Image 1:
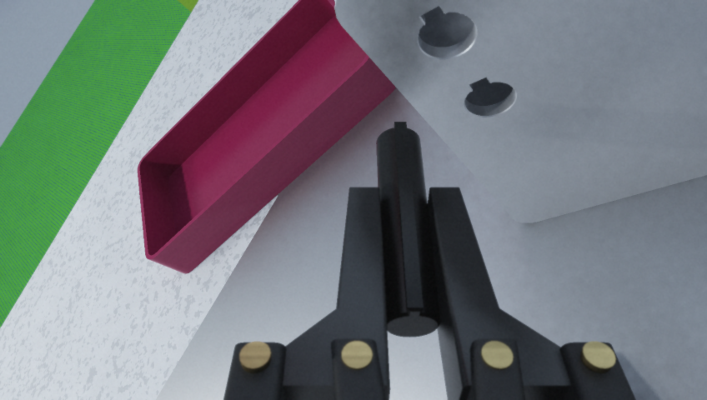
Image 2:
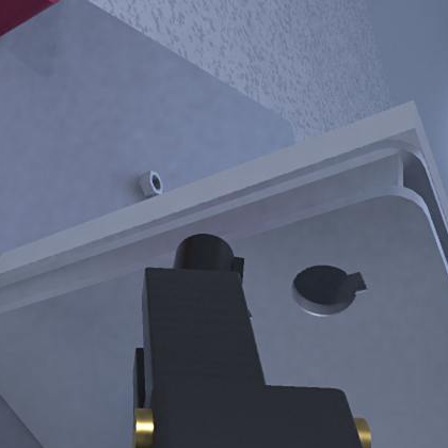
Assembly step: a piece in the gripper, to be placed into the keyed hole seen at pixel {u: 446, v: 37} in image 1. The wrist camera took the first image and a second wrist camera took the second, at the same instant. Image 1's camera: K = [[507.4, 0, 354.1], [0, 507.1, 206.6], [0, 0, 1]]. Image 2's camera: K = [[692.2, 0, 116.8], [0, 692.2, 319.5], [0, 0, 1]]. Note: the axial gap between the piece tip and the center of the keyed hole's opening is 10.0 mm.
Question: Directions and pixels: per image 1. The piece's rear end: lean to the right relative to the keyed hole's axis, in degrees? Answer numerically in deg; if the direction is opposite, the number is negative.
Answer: 1
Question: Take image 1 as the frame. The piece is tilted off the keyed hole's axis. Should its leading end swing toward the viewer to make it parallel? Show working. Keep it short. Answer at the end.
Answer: If it were straight, the piece would be seen about 52° from end-on
It's seen about 46° from end-on
Its rear end leans 52 - 46 = 6° toward the viewer, so its leading end points away from the viewer
So: yes
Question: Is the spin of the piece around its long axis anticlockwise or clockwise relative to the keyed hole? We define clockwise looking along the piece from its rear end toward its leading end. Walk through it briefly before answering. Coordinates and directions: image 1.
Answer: Across its leading end, its midline runs from [378, 141] to [417, 141]
Matched to the keyed hole, that would run from [381, 149] to [415, 133]
So it's rolled about 35° clockwise
So: clockwise
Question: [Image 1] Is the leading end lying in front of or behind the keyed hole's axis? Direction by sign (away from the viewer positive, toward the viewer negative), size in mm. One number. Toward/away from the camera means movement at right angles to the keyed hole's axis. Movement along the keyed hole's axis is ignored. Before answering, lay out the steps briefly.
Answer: Image 1: leading end at [398, 141], keyed hole at [446, 37]
Image 2: leading end at [204, 256], keyed hole at [323, 291]
Let g be the gap along the axis, d the offset away from image 1's camera, and s the offset to the right in image 1
s ≈ -13.0 mm
In image 1 it looks 21.7 mm out along the axis: 0.67 g + 0.74 d + 0.06 s = 21.7
In image 2 it looks -21.6 mm across the axis (right is positive): -1.0 d + 0.02 s = -21.6
Solving: g = 10.0 mm, d = 21.3 mm
So: 21.3
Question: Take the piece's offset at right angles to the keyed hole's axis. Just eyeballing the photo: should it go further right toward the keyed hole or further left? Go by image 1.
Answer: It should go further right.
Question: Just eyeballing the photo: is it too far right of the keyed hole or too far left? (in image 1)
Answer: It's too far left.
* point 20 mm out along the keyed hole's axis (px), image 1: [456, 108]
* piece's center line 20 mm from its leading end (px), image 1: [403, 207]
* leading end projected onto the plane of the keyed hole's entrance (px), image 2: [215, 227]
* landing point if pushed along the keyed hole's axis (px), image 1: [396, 110]
